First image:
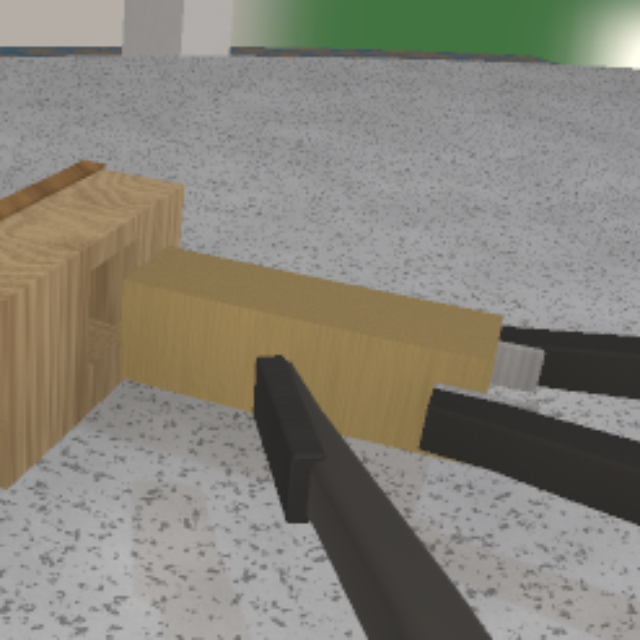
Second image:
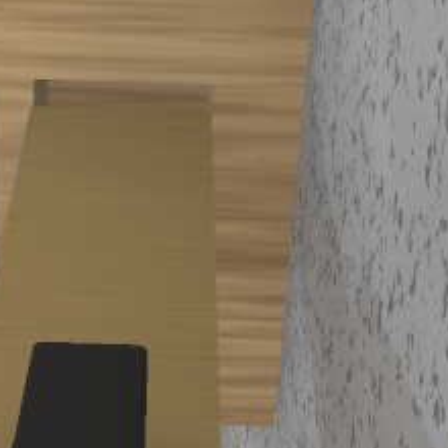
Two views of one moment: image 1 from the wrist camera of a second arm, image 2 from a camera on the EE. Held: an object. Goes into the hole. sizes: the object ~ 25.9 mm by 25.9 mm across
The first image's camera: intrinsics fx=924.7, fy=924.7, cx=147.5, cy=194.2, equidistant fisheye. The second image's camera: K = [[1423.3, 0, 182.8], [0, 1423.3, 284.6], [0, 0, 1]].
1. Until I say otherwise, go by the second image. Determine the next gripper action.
It's lined up and straight, so push it straight in.
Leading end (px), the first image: [143, 309]
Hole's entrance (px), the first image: [113, 302]
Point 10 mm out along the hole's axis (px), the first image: [149, 311]
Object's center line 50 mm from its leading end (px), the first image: [337, 355]
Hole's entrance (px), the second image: [122, 162]
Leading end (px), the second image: [120, 189]
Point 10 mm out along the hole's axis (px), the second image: [119, 193]
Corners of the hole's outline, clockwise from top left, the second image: [33, 78], [213, 85], [205, 239], [36, 234]
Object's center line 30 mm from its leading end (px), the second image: [110, 300]
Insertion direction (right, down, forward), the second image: [0.00, -0.54, 0.84]
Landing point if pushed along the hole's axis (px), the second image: [122, 162]
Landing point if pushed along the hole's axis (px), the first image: [113, 302]
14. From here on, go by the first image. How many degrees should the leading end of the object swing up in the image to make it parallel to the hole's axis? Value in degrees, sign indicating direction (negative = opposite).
0
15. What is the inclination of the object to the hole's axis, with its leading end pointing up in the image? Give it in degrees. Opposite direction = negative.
0
